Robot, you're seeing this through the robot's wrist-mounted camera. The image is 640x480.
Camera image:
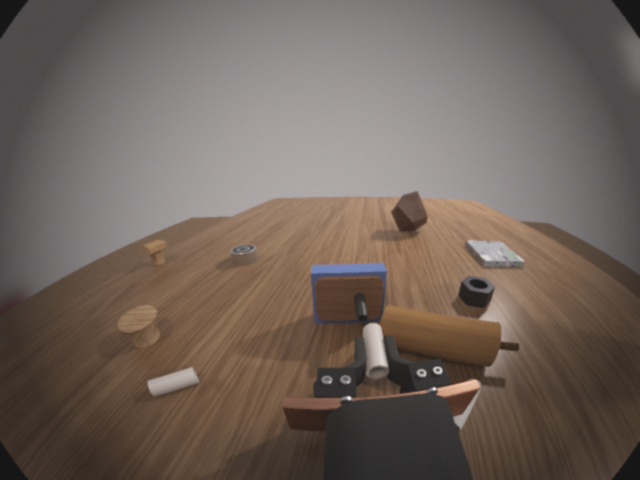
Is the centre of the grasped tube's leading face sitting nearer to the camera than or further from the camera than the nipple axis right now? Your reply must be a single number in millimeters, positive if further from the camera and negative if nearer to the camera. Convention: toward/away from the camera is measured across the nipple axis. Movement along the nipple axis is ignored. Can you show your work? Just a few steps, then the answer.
Leading end at [372, 330], nipple at [362, 318]
Gap along the axis ≈ 14.0 mm
Pushed straight on, it lands at [369, 316]
Its miss has a component of 0.2 px nearer to the camera
Scale that way ≈ 1.16 px/mm
Offset = 0.2 / 1.16 = 0.2 mm
=> -0.2
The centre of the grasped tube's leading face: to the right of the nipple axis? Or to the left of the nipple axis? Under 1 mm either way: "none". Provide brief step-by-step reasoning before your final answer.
Leading end at [372, 330], nipple at [362, 318]
Gap along the axis ≈ 14.0 mm
Pushed straight on, it lands at [369, 316]
Its miss has a component of 7.0 px to the right
Scale that way ≈ 1.5 px/mm
Offset = 7.0 / 1.5 = 4.7 mm
=> right
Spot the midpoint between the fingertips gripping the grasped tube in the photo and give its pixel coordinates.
[372, 344]
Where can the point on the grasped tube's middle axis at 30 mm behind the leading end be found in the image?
[376, 365]
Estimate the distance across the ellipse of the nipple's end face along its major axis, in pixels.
10 px
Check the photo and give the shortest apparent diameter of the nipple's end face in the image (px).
8 px
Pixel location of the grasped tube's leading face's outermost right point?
[381, 328]
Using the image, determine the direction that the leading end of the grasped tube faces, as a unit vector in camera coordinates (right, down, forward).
[0.09, -0.30, 0.95]
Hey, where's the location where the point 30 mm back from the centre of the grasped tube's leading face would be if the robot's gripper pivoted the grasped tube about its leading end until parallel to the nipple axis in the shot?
[378, 366]
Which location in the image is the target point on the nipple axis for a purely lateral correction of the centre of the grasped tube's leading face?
[364, 331]
